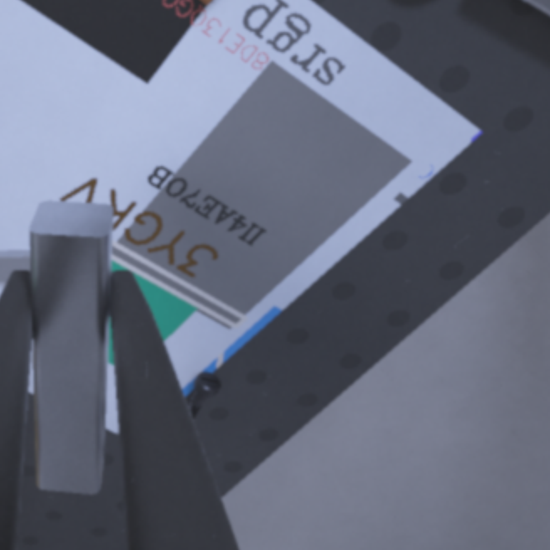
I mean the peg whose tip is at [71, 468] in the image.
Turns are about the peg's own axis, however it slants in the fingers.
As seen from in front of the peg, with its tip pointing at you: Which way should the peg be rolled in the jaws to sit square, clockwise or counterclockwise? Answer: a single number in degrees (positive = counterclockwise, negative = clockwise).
-7
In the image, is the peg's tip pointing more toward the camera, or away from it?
Away
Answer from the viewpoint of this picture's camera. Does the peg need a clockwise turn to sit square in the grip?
No
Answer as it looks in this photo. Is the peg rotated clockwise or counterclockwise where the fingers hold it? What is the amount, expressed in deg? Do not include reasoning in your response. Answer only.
Clockwise, 7 degrees
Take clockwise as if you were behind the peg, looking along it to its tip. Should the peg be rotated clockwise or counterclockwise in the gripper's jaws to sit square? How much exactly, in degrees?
Counterclockwise, 7 degrees
